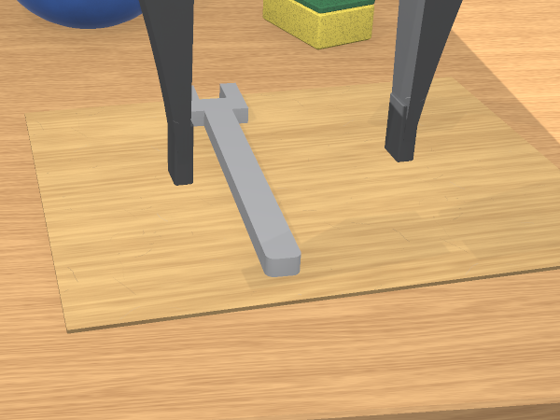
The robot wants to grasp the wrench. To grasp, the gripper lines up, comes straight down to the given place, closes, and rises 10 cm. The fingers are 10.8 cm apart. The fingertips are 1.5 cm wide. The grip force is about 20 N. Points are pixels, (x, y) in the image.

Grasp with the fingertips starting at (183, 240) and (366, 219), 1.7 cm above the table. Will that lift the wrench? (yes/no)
no
